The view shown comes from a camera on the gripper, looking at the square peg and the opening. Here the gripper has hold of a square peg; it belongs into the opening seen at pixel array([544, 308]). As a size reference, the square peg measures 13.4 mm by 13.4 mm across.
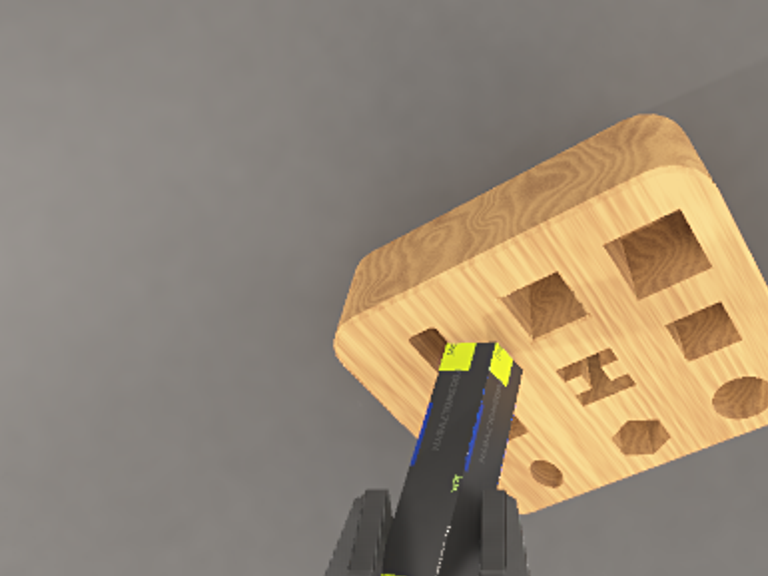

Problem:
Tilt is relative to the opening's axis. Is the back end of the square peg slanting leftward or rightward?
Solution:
It slants leftward.
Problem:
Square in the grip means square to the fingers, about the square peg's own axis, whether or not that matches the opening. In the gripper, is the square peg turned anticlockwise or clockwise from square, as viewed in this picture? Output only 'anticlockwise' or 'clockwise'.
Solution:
anticlockwise
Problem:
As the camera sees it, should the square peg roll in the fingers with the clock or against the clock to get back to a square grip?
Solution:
with the clock
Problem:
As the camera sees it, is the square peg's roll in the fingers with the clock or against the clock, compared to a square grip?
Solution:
against the clock
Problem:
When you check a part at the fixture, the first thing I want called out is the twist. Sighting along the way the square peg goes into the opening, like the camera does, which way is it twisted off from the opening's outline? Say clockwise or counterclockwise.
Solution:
clockwise
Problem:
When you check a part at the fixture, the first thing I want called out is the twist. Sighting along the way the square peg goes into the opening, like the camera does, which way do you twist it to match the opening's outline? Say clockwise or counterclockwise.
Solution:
counterclockwise
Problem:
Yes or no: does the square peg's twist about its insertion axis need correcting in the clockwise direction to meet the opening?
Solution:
No
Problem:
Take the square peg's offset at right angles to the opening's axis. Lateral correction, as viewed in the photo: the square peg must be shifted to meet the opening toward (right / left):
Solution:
Right
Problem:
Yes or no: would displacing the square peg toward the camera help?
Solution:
Yes
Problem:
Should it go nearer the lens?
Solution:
Yes
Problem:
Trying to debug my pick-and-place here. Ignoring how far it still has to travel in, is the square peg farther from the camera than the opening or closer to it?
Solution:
Farther
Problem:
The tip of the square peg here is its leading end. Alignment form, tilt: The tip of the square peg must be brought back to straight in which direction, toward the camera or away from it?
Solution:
The tip must be brought back 20° away from the camera.
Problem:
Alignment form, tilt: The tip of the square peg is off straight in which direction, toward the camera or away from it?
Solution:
The tip is off straight by 20° toward the camera.
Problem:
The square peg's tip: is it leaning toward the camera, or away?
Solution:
toward
